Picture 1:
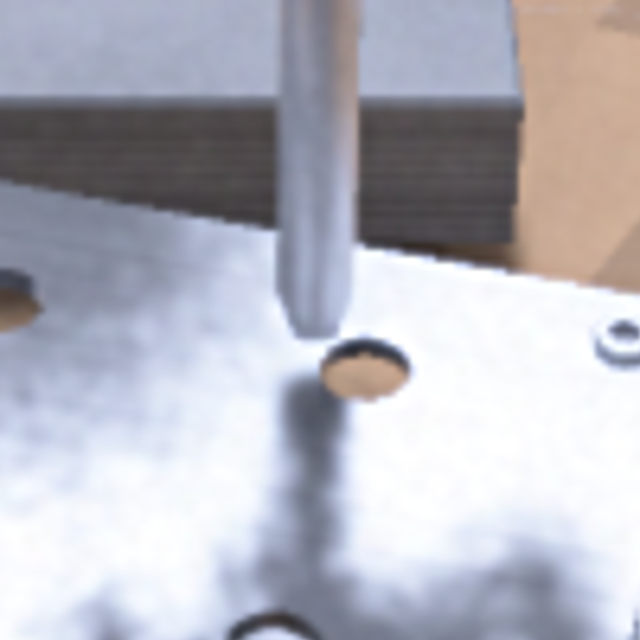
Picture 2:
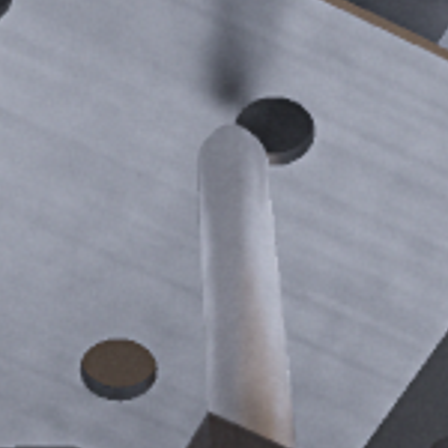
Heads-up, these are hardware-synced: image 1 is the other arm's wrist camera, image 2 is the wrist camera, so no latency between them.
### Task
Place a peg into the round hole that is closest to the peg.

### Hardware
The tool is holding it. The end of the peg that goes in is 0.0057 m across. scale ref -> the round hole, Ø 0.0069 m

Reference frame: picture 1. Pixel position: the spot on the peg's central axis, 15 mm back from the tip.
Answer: (317, 156)
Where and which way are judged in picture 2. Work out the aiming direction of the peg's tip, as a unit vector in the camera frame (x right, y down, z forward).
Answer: [-0.03, -0.35, 0.94]
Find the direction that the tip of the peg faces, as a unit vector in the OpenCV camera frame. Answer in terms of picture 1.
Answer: [0.00, 0.85, 0.53]
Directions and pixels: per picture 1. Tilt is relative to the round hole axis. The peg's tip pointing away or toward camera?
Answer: toward
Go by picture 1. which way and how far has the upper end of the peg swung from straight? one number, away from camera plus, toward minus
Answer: +8°
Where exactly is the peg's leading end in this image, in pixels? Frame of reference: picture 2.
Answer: (230, 143)
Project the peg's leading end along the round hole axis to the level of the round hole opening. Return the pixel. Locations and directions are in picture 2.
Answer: (230, 119)
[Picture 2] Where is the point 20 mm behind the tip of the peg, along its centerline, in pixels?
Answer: (238, 254)
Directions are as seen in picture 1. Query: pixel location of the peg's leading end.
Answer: (315, 329)
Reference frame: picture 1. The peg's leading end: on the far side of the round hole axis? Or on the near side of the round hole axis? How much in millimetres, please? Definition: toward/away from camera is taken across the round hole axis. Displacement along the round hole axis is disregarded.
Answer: 0 mm
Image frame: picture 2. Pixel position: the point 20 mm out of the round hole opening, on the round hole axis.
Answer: (280, 270)
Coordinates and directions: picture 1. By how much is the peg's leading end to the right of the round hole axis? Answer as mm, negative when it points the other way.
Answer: -4
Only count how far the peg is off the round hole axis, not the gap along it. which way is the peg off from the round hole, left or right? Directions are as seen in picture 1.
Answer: left
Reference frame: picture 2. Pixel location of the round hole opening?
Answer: (274, 131)
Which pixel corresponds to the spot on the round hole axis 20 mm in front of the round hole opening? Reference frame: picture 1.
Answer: (376, 164)
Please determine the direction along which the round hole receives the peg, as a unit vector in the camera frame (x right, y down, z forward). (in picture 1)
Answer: [-0.02, 0.77, 0.64]
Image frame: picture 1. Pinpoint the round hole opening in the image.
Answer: (366, 369)
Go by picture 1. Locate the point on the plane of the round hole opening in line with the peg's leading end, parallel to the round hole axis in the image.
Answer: (313, 366)
